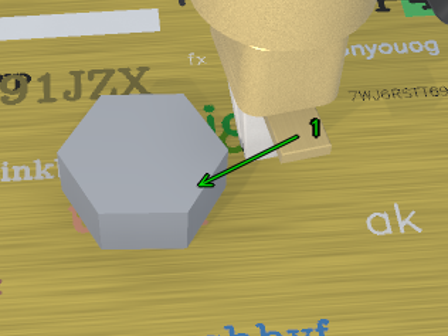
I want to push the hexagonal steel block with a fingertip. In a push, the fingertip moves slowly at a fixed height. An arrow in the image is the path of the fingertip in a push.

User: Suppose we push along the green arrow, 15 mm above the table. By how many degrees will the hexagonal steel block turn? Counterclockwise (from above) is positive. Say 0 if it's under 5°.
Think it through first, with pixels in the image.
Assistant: The push goes from (297, 136) to (199, 185).
In the image, it goes mostly left.
The center of mass is at (143, 170).
The push's line passes below the center of mass.
Pushing left, below the center of mass, turns it clockwise.
Answer: -18
